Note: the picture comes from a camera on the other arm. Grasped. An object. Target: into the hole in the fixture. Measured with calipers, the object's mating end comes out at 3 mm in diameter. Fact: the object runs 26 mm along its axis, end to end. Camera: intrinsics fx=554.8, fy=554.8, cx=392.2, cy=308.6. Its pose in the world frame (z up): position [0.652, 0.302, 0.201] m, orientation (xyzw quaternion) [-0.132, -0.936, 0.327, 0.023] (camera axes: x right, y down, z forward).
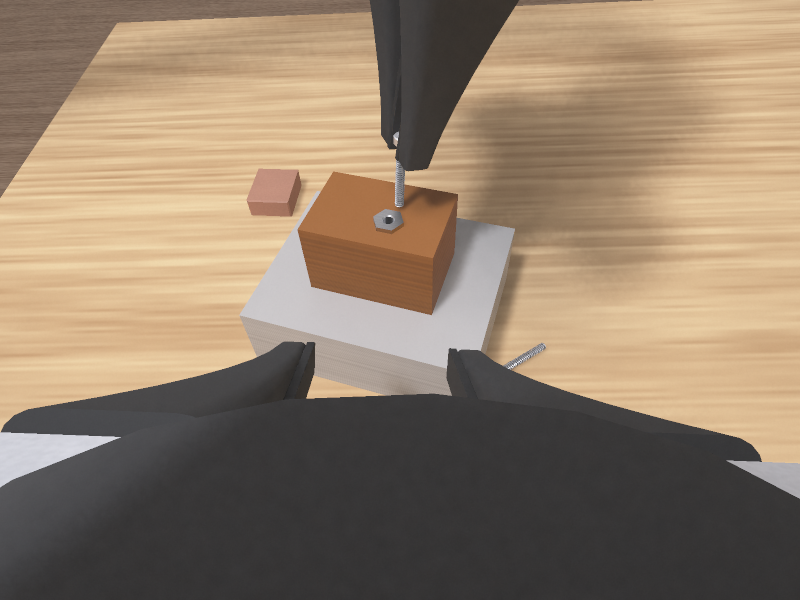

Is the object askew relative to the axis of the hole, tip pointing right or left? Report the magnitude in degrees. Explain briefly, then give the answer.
Tip at [399, 204]
10 mm back along its center line: [400, 179]
If it were straight, that would be at [398, 179]
The difference has a component of 2.0 px right
At about 3.22 px/mm, that's 2.0 / 3.22 = 0.6 mm
Its back end leans asin(0.6 / 10) = 3° that way, so its tip points left
So: Left, 3°
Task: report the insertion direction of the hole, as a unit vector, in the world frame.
[0.00, 0.00, -1.00]
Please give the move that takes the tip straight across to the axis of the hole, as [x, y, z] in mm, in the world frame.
[5.1, 5.5, 0.0]
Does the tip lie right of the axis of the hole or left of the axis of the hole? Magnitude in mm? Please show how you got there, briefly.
Tip at [399, 204], hole at [388, 219]
Gap along the axis ≈ 0.2 mm
Pushed straight in, it lands at [399, 205]
Its miss has a component of 11.6 px right
Scale that way ≈ 3.12 px/mm
Offset = 11.6 / 3.12 = 3.7 mm
So: Right, 3.7 mm
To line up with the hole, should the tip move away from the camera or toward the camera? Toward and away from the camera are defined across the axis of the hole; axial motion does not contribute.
Toward
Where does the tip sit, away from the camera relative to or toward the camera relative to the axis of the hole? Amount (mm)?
Away, 6.5 mm
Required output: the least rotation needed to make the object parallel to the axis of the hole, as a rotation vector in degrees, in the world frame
[0, 4, 0]
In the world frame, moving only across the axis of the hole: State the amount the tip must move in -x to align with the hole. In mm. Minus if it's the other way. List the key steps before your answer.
Move right ≈ -3.7 mm, along [-0.97, 0.23, 0.00]
Move away from the camera ≈ -6.5 mm, along [-0.23, -0.97, 0.00]
x: -3.7 × -0.97 + -6.5 × -0.23 = 5.1 mm
So: -5.1
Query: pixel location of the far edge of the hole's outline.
[388, 215]
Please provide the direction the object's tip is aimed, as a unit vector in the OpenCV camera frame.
[-0.02, 0.63, 0.78]
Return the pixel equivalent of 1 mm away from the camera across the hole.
2.2
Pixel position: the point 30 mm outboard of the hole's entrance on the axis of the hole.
[383, 138]
